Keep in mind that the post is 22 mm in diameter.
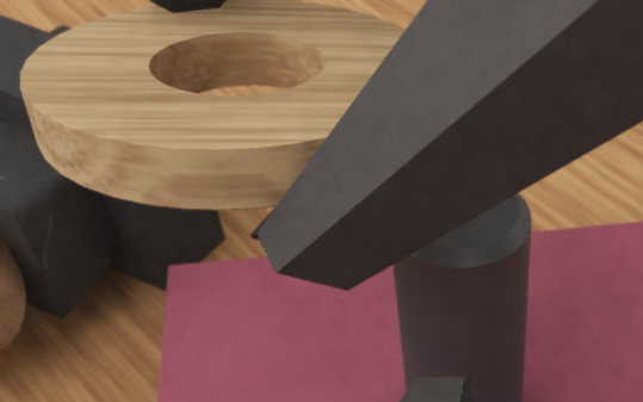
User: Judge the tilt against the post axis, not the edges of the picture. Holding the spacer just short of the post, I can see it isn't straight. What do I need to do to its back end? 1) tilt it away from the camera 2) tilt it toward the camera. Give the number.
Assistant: 2
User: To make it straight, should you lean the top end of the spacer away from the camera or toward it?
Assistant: toward
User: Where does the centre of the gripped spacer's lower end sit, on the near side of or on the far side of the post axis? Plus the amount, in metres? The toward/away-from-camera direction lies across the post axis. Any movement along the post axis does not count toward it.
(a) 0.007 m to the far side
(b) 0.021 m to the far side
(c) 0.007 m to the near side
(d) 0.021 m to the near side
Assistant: a
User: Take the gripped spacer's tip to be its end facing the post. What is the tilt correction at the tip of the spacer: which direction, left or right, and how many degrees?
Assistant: Right, 3°
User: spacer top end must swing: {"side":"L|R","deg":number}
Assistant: {"side":"L","deg":3}
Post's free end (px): (460, 207)
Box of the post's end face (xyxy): [400, 170, 519, 248]
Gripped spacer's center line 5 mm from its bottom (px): (242, 82)
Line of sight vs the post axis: 49 degrees
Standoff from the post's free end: 0.014 m
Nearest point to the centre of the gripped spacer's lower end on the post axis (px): (458, 132)
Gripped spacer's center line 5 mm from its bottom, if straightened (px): (240, 86)
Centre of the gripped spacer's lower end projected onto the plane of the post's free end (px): (265, 195)
